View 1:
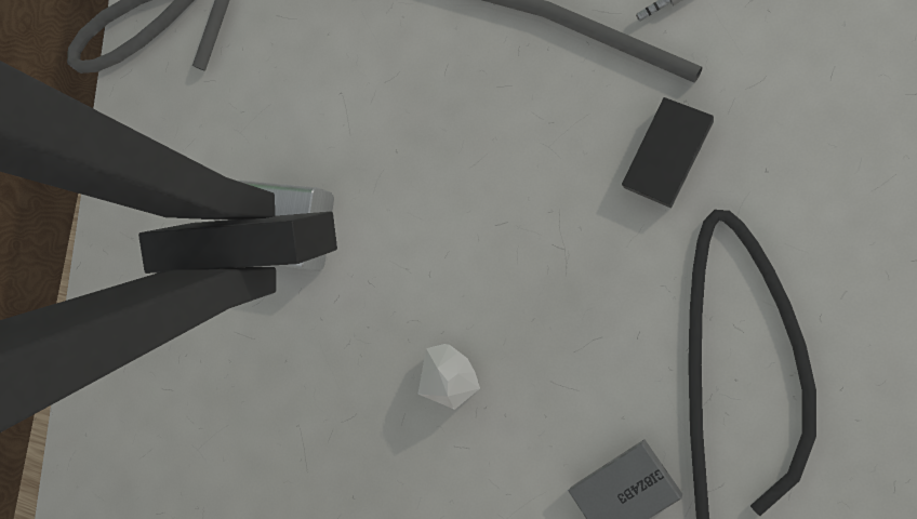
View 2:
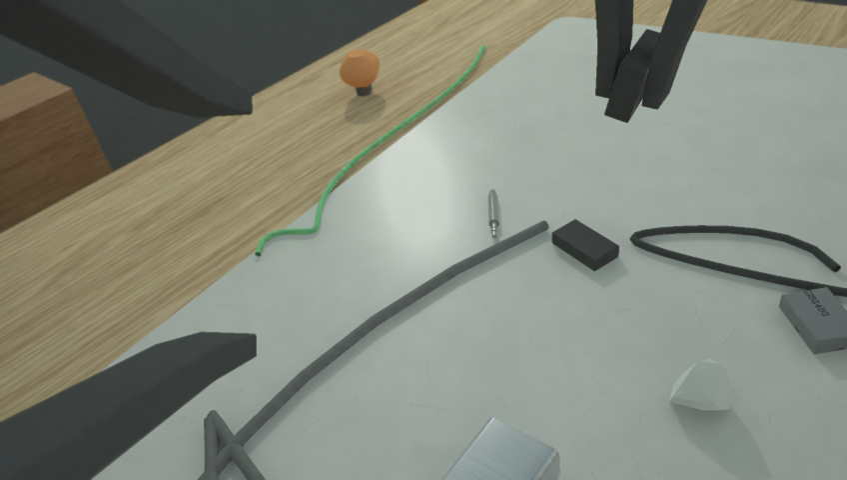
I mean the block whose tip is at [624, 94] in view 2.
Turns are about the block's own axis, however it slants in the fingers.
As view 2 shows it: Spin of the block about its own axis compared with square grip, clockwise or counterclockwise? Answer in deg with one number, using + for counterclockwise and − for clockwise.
-7.6
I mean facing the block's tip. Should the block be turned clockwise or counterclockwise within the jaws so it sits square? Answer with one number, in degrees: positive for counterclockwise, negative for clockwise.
7.6
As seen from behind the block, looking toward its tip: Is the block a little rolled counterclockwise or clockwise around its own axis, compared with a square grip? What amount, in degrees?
Counterclockwise, 7.6°
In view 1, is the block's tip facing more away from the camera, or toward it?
Away
